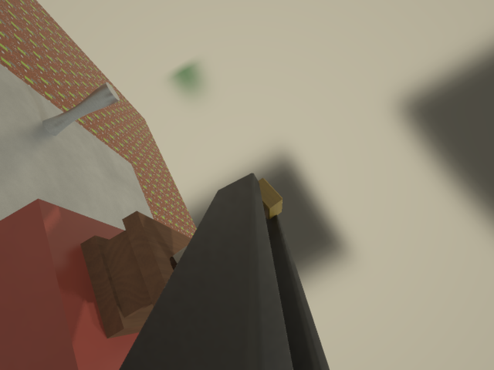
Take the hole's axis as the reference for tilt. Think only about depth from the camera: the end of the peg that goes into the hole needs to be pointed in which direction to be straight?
Away from the camera
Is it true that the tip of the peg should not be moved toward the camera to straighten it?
Yes
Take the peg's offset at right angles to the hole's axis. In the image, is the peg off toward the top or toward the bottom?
Top
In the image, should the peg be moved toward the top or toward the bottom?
Bottom
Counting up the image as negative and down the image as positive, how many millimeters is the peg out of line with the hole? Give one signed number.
-0.9 mm
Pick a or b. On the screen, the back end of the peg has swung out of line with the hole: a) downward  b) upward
b
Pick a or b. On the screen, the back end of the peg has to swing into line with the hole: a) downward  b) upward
a
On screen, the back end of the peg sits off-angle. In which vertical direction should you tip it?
Down
